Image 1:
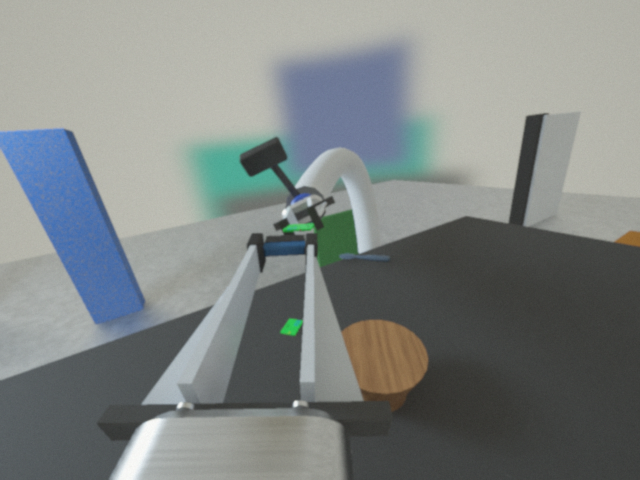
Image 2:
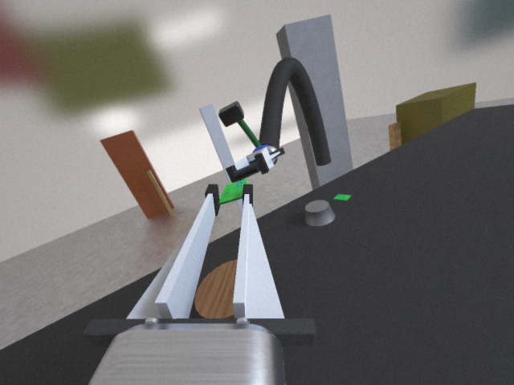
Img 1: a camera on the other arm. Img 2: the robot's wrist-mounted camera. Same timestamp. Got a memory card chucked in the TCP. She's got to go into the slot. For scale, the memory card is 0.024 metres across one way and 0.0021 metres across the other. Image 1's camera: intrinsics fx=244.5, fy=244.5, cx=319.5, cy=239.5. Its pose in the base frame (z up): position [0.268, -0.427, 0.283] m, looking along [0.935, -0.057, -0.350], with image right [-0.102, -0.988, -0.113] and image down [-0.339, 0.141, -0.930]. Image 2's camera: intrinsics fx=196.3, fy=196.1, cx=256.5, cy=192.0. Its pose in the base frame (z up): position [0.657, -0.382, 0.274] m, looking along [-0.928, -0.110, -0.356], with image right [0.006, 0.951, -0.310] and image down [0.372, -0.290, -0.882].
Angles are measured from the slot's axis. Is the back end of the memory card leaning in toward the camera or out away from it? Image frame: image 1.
away

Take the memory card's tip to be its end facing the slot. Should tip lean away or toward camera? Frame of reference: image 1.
away

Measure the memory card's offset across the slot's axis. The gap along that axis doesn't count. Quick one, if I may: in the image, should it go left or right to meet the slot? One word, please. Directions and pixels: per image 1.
left

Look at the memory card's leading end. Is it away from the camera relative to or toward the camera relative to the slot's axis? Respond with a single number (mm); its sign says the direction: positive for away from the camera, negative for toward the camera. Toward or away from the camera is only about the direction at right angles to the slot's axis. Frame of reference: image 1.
-0.9

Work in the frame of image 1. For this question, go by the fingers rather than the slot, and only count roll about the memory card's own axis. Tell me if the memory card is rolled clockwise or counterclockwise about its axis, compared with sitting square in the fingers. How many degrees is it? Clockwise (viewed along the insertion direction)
23° counterclockwise

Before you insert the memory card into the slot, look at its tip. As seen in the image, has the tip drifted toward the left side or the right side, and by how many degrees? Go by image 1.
The left side, 11 degrees

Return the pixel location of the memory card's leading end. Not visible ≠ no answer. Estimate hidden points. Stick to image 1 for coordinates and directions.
(296, 230)

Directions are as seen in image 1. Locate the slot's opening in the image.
(285, 239)

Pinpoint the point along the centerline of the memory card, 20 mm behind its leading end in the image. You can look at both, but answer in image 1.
(300, 226)

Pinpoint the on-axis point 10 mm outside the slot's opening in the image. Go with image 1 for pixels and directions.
(286, 234)

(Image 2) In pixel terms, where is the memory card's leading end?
(236, 182)

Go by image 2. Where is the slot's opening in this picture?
(246, 174)

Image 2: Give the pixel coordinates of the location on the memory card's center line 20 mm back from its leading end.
(232, 193)

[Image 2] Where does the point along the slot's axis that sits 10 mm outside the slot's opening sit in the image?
(245, 176)

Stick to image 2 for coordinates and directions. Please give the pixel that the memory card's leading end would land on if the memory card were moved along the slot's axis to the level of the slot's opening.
(238, 177)

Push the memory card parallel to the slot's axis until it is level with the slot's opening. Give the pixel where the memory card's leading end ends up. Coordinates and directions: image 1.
(297, 238)

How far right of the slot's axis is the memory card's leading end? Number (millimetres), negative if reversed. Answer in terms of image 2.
-7.1

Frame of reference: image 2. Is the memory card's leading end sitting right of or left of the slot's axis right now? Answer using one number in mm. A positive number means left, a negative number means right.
7.1
